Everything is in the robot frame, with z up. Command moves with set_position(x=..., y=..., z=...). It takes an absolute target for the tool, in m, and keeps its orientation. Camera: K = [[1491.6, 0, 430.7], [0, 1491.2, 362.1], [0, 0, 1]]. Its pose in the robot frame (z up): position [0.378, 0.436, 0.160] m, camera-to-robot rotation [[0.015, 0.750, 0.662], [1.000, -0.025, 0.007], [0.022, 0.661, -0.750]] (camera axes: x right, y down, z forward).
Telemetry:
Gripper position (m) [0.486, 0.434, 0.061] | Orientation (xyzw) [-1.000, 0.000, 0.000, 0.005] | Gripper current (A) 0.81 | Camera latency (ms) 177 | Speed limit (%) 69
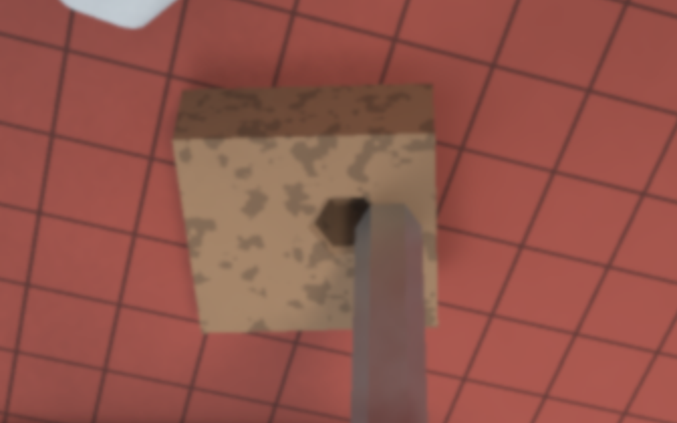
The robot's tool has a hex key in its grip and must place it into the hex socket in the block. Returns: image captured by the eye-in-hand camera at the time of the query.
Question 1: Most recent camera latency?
177 ms
